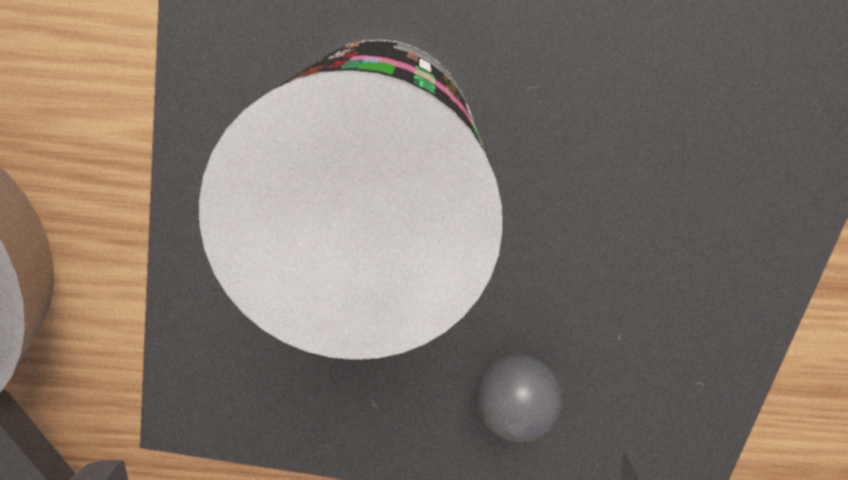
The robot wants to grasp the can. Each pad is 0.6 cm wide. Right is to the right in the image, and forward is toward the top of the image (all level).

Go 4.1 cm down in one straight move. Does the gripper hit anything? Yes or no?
No
